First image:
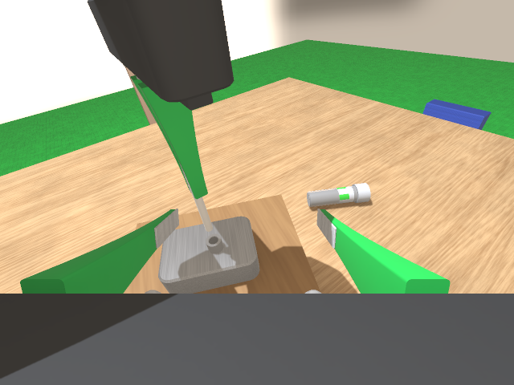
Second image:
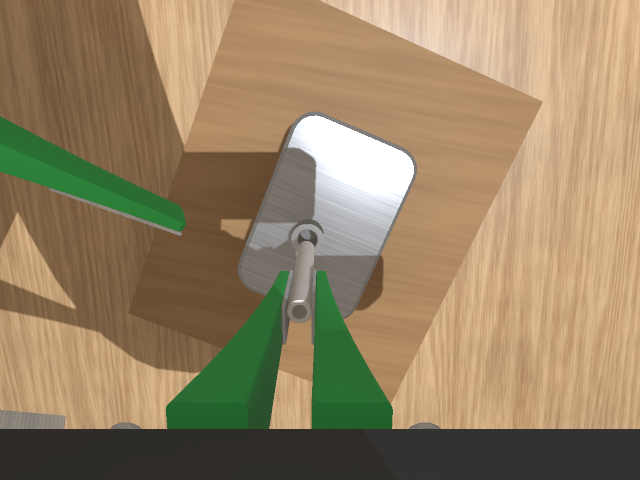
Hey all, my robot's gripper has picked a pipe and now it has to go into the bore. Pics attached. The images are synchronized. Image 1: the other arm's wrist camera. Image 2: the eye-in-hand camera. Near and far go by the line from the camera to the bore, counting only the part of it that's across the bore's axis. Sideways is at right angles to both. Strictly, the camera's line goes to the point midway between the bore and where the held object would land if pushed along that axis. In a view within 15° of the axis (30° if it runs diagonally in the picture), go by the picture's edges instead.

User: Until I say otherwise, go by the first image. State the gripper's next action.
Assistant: It's lined up and straight, so guide it straight in.
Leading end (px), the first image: (209, 228)
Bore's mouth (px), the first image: (213, 240)
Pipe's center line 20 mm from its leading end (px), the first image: (203, 211)
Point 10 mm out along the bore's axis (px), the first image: (210, 232)
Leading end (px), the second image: (306, 248)
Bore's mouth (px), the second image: (307, 239)
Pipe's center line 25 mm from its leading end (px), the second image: (304, 266)
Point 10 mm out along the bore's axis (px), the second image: (306, 245)
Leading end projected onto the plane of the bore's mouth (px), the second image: (307, 239)
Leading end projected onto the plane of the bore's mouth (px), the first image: (213, 240)
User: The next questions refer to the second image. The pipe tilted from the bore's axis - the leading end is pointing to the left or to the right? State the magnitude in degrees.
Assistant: 0 degrees
